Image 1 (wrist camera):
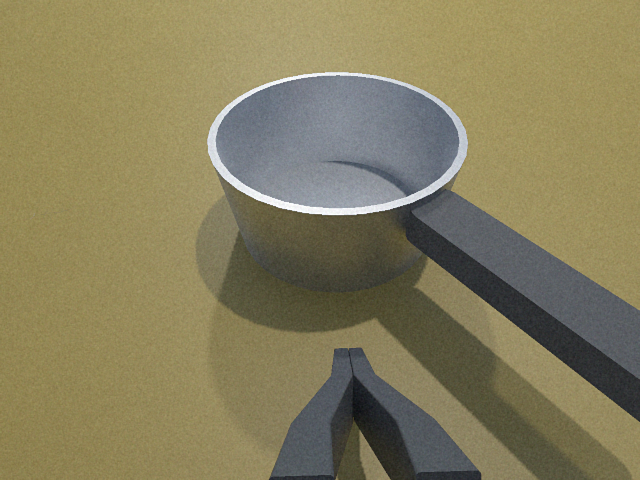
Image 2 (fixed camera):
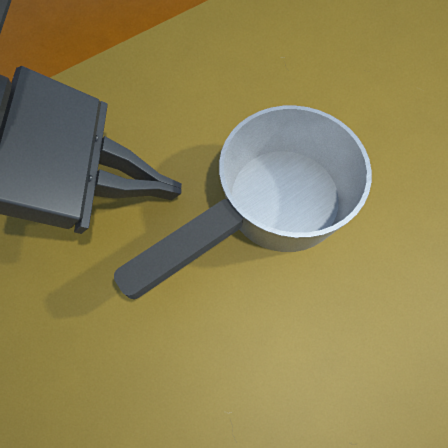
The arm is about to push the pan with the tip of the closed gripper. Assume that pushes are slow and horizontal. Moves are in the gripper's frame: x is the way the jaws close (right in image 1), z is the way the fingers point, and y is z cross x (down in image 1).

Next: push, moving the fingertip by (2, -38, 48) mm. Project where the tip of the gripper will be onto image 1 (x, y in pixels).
(344, 246)

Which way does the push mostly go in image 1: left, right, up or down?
up

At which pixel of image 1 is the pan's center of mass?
(344, 193)

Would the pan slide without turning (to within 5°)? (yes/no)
yes

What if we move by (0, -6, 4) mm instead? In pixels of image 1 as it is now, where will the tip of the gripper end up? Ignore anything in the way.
(347, 348)

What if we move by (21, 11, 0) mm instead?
(404, 395)
